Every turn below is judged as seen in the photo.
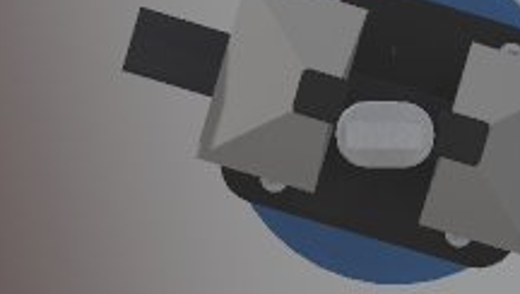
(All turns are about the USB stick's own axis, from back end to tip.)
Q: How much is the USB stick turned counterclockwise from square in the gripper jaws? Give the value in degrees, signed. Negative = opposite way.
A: 16
